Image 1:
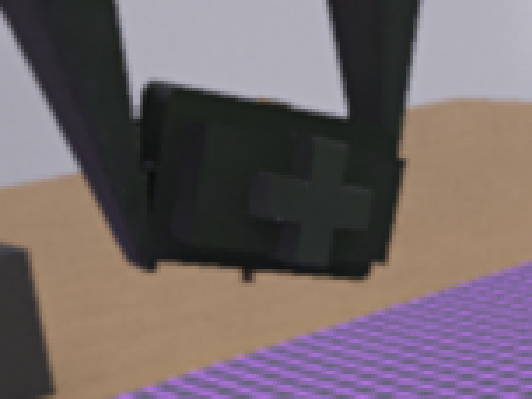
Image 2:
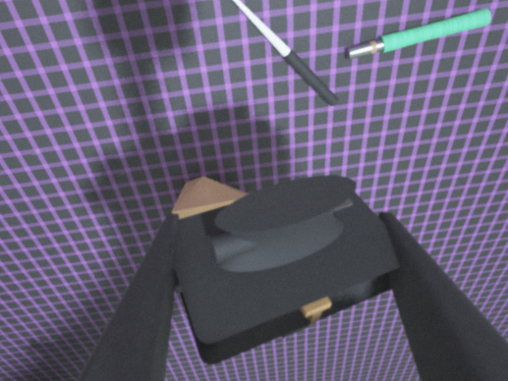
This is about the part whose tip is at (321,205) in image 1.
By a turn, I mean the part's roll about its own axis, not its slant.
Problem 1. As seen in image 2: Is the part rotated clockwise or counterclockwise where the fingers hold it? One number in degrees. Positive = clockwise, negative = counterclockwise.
-21

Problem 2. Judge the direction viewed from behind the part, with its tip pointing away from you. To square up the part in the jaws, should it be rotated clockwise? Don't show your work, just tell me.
yes

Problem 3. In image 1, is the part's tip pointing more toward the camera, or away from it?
toward
